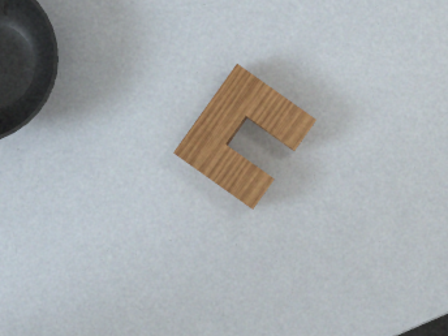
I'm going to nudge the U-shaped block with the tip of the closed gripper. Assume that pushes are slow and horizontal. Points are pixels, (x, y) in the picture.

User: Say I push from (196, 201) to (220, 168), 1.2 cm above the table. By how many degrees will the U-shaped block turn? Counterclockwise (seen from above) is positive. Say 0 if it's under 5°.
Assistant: 0
